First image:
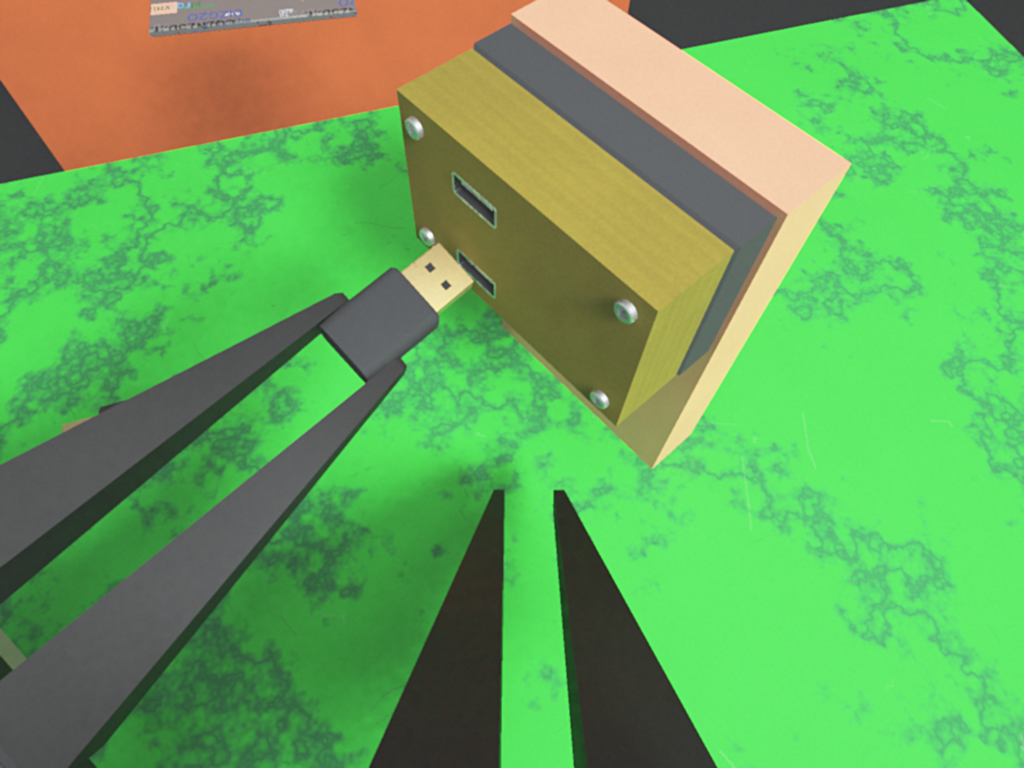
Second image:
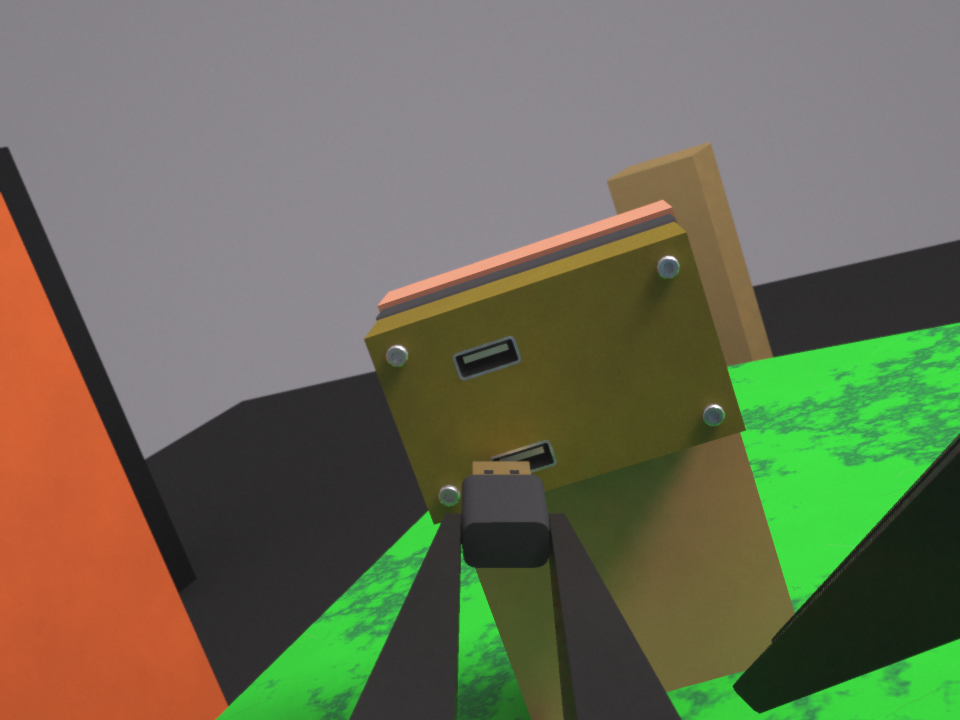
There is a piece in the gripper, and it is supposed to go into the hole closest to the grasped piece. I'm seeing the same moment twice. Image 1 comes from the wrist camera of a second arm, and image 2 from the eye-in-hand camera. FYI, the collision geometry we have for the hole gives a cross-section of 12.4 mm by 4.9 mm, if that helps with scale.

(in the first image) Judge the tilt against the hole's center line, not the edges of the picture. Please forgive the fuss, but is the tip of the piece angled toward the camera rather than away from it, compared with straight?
Yes

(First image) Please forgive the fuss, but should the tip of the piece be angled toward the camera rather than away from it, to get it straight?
No

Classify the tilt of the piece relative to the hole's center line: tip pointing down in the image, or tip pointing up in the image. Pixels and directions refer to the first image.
up

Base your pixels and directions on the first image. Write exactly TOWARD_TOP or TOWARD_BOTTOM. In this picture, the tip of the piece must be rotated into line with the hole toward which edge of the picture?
TOWARD_BOTTOM

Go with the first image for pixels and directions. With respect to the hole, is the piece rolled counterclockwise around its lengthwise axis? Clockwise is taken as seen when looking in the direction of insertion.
no

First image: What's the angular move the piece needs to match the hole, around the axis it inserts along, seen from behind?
19 degrees counterclockwise

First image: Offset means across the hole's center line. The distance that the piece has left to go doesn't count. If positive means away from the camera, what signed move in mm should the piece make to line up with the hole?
-3 mm

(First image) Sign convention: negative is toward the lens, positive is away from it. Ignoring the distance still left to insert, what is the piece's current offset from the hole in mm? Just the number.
3
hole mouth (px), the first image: (476, 273)
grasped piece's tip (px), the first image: (455, 264)
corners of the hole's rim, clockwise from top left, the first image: (458, 250), (494, 283), (493, 296), (458, 264)
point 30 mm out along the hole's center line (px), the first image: (368, 347)
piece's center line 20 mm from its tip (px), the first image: (388, 318)
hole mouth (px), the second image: (523, 461)
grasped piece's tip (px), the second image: (500, 470)
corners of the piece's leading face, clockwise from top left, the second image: (472, 461), (529, 460), (528, 480), (472, 480)
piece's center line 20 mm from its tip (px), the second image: (503, 513)
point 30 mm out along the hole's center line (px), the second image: (520, 515)
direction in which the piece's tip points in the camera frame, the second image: [-0.01, -0.30, 0.95]
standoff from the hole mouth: 2 mm
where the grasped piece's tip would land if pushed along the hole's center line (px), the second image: (500, 467)
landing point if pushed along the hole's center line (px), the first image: (462, 260)

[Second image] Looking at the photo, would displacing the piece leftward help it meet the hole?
No

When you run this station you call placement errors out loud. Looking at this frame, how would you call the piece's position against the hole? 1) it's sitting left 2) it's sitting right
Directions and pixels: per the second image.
1

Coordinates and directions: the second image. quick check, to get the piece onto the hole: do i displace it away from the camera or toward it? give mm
toward the camera, 2 mm

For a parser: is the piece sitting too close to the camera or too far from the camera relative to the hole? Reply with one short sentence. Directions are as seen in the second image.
It is too far from the camera.
